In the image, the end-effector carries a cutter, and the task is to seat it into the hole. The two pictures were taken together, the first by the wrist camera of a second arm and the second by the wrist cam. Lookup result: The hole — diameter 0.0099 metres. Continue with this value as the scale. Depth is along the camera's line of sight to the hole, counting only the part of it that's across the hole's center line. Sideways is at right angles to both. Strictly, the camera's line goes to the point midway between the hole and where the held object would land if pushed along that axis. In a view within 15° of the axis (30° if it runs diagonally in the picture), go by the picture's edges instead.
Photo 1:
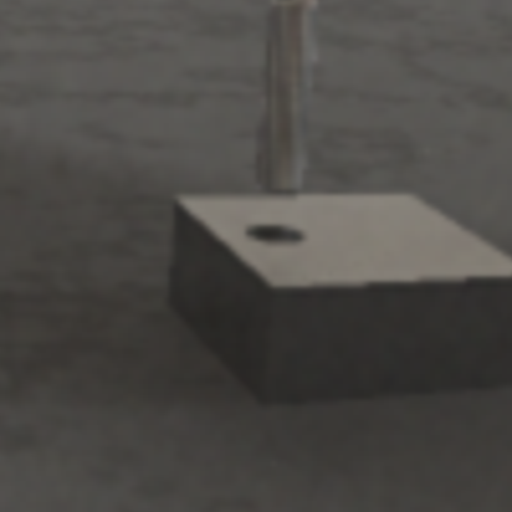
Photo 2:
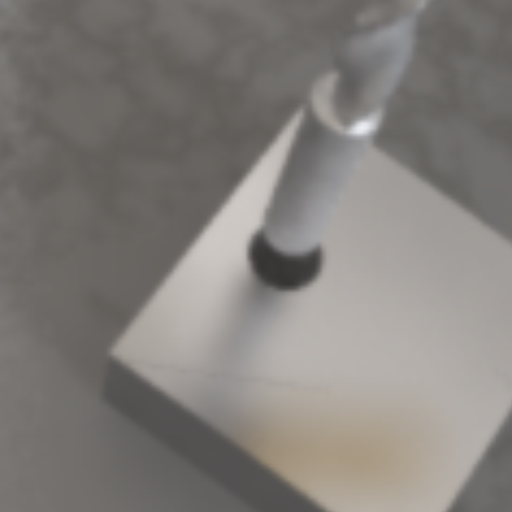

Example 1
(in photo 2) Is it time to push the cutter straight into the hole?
Yes. It's lined up and straight, so push it straight in.
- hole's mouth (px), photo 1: [275, 234]
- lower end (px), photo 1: [277, 188]
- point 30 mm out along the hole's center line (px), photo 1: [293, 53]
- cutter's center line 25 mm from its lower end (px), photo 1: [291, 35]
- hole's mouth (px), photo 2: [285, 254]
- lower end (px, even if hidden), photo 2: [291, 228]
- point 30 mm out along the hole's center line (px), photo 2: [337, 142]
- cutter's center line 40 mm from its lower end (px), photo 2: [370, 49]
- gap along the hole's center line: 7.9 mm
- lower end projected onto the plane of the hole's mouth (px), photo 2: [279, 254]
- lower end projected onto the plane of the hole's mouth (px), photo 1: [273, 235]
